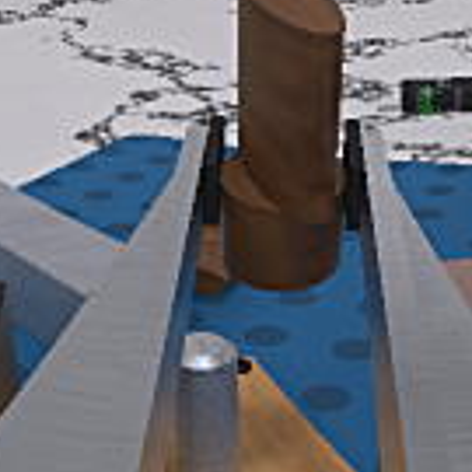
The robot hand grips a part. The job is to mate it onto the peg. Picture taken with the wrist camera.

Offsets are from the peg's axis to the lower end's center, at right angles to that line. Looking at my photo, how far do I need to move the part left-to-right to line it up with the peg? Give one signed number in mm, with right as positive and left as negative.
-15.1 mm
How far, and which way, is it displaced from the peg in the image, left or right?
15.1 mm right
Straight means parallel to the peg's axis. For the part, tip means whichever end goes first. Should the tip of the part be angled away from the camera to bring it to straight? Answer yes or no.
no
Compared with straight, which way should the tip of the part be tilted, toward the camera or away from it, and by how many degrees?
Toward the camera, 15°
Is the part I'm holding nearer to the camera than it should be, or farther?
It's nearer than it should be.
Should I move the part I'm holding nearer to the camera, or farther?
I should move it farther.
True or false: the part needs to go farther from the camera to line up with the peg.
True
